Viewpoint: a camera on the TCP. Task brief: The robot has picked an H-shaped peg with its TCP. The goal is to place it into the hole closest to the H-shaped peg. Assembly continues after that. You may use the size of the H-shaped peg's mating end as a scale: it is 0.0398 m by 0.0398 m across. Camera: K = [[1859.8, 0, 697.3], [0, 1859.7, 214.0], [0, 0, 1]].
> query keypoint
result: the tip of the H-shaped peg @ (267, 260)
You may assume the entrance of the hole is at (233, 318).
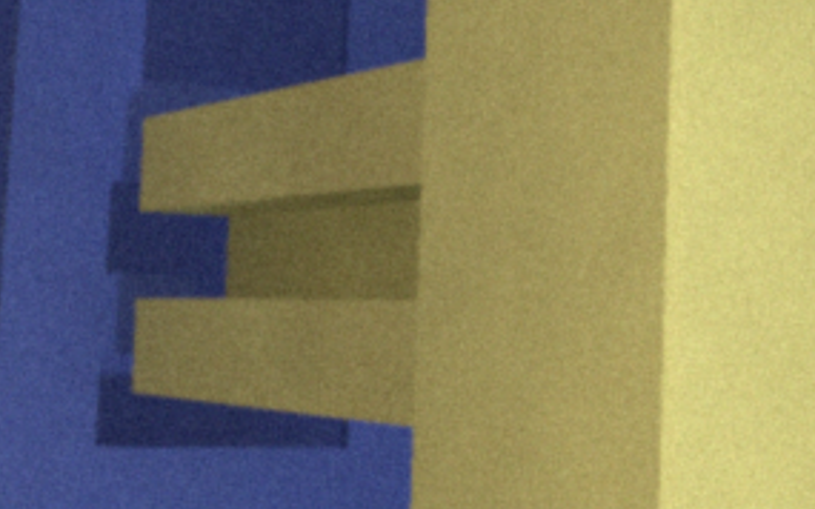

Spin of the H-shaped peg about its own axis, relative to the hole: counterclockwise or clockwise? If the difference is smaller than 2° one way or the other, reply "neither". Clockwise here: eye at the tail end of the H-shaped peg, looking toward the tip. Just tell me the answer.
neither
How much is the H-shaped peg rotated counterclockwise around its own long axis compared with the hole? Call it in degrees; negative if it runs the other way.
1
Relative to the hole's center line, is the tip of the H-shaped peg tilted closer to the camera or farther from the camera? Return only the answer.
closer
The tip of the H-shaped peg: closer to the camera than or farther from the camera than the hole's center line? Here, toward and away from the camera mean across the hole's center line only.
farther
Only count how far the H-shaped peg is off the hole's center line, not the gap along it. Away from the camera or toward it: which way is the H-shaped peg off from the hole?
away
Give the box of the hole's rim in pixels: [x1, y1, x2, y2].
[96, 182, 359, 447]
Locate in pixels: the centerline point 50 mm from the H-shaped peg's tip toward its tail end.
(423, 254)
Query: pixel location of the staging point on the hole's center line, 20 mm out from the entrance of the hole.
(275, 319)
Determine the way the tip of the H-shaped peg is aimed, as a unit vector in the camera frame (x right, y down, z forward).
[-0.59, 0.03, 0.80]
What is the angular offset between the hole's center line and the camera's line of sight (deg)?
18°
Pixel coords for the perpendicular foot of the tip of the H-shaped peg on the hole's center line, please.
(258, 319)
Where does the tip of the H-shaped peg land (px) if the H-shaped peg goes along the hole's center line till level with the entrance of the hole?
(241, 261)
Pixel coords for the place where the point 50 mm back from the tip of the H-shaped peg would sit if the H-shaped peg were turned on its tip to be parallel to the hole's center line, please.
(394, 252)
